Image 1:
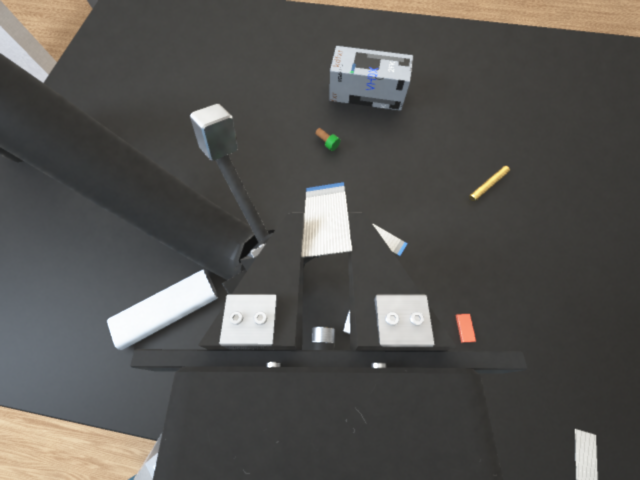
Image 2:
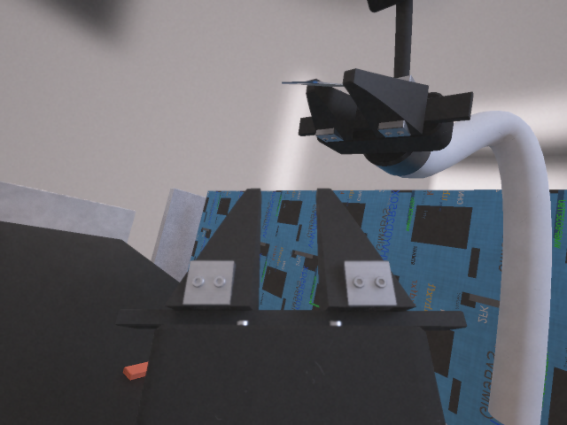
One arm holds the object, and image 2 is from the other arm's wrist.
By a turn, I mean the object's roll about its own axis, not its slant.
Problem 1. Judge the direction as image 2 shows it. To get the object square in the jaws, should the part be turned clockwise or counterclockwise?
counterclockwise
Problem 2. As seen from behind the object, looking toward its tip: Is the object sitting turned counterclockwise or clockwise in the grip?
counterclockwise
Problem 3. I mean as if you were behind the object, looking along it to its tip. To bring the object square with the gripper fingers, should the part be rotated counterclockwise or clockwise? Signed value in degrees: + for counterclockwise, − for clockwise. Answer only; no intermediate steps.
-9
